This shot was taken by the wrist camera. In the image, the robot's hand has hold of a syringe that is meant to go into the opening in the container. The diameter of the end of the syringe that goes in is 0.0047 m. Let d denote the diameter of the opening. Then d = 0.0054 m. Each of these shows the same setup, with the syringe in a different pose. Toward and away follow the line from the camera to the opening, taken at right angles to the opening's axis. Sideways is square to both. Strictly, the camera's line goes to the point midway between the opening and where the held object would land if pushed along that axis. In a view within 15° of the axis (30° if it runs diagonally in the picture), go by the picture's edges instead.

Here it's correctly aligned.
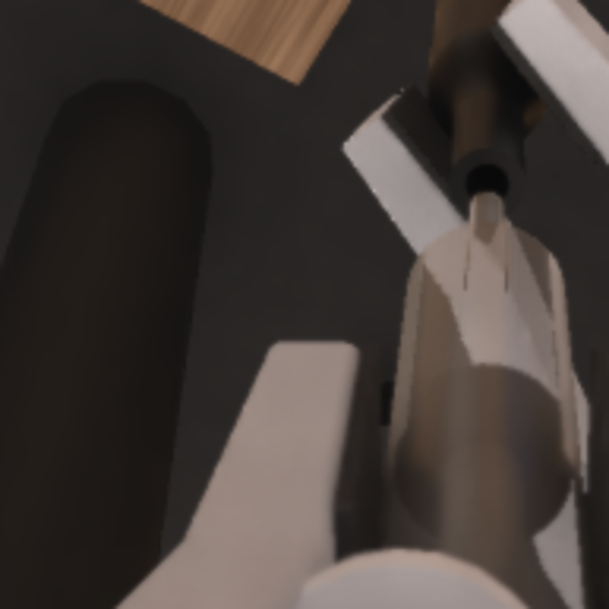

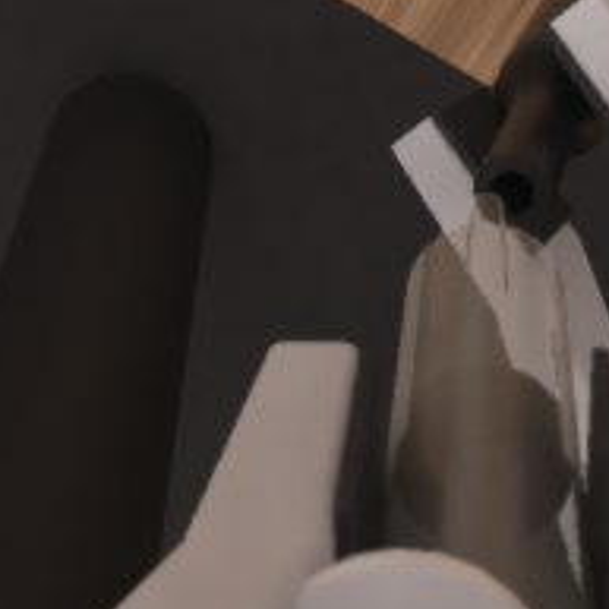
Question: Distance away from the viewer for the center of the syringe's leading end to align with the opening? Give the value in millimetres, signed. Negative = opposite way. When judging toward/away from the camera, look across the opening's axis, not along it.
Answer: -2.8
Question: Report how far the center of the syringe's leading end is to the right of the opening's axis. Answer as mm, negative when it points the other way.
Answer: -1.9

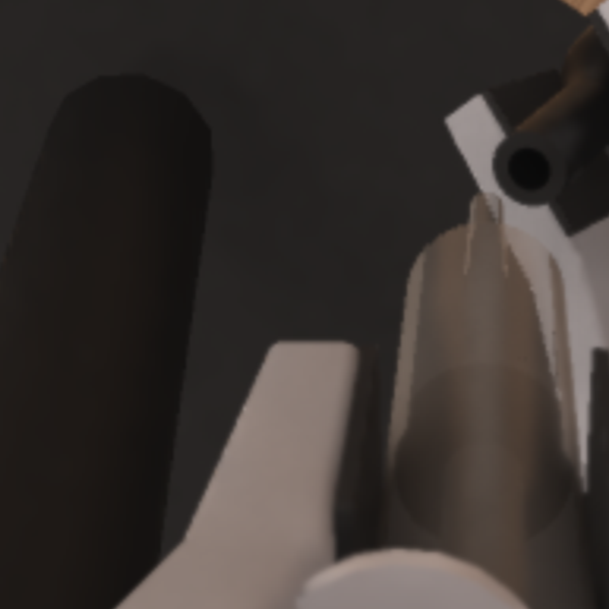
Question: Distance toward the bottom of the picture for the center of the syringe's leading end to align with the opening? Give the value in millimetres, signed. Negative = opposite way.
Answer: -2.9
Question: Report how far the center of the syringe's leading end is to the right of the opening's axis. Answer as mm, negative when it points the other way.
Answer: -2.7

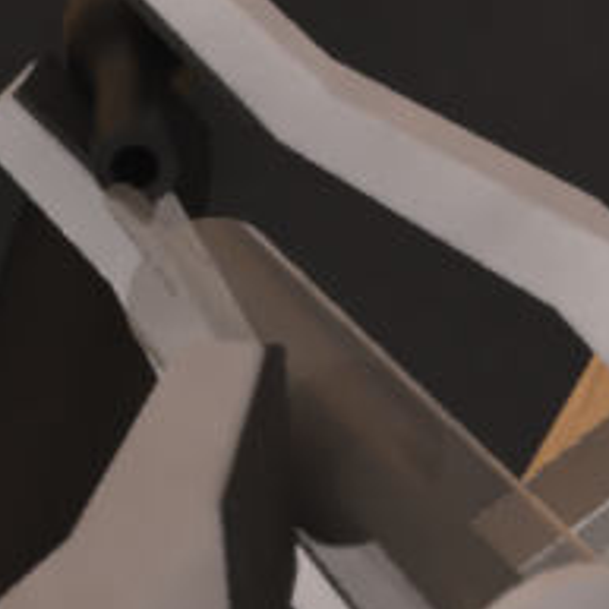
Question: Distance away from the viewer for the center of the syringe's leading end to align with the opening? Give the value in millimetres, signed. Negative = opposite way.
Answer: -3.1
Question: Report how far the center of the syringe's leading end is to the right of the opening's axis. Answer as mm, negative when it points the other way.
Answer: -1.8

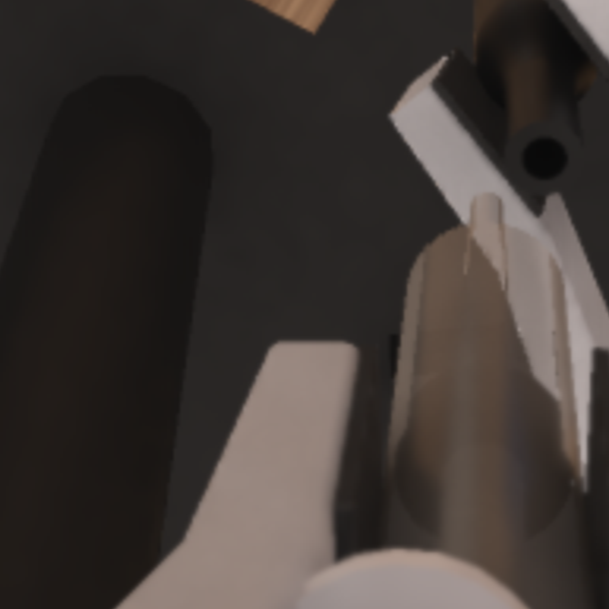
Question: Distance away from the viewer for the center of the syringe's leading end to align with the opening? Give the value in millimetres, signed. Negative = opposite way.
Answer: -4.0
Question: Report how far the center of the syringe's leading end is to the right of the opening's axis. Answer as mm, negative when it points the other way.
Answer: -6.8

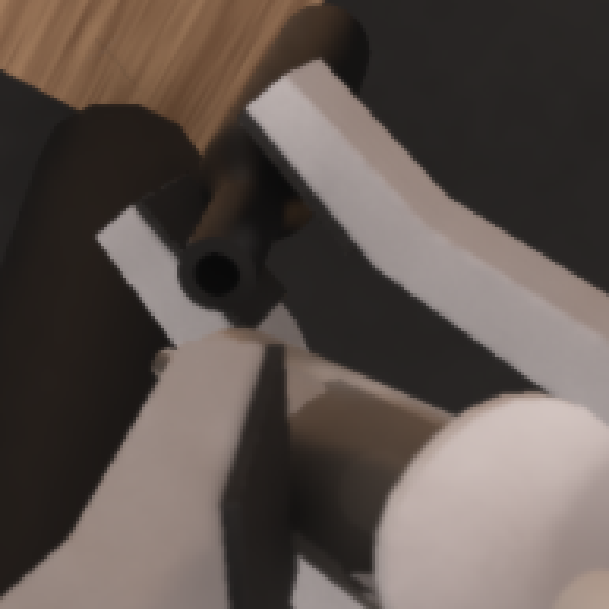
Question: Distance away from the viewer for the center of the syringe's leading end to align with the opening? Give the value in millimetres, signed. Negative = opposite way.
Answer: -10.8
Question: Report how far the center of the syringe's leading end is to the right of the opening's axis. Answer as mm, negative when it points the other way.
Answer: -0.5

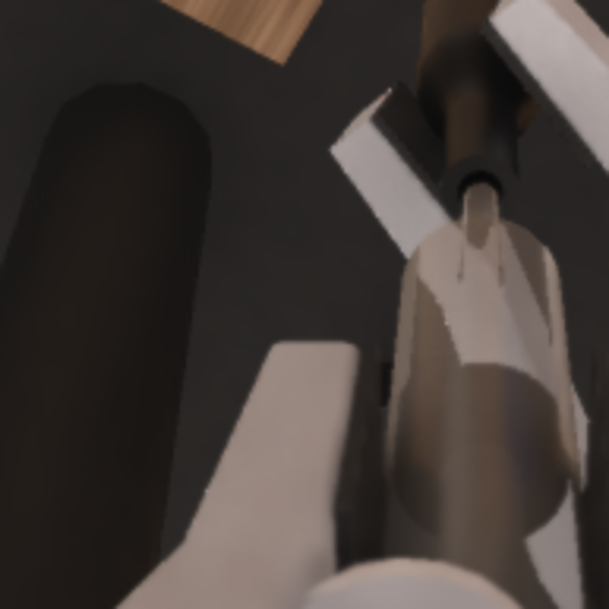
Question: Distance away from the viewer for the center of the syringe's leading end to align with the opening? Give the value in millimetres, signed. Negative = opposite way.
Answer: 0.0
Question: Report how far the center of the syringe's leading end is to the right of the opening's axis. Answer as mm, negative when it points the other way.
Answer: 0.0

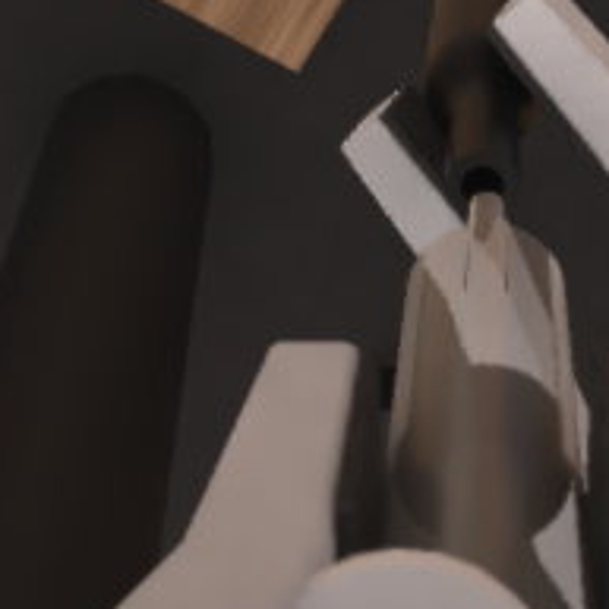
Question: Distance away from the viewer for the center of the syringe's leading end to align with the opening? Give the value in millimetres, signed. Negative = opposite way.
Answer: 1.6
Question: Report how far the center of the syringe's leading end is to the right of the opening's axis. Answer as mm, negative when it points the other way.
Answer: 0.6
